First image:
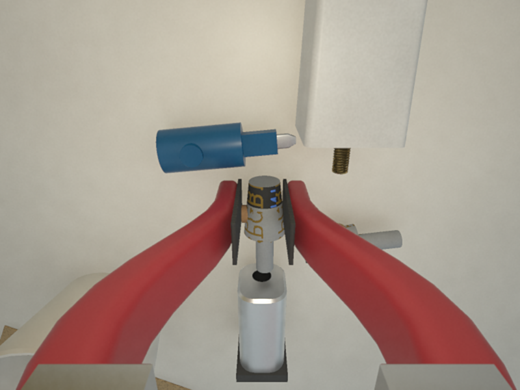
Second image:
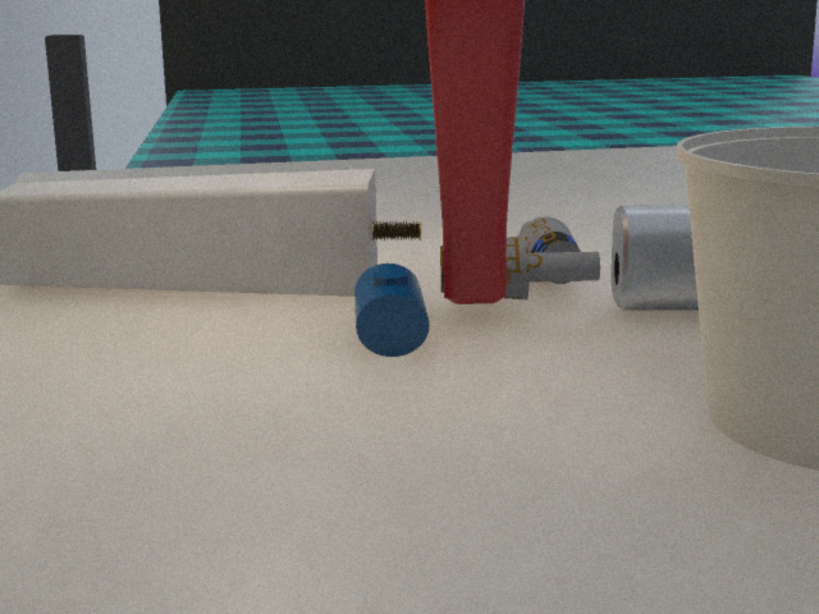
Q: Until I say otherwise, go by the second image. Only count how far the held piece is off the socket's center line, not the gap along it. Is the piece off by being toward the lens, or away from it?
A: Away from the lens, 1 mm.

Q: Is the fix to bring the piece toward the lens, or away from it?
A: Toward the lens, 1 mm.

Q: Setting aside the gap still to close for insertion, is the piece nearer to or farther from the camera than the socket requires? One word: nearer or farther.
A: farther

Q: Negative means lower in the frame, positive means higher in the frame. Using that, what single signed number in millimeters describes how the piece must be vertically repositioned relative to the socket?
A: -1 mm

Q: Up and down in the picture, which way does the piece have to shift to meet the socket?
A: Down
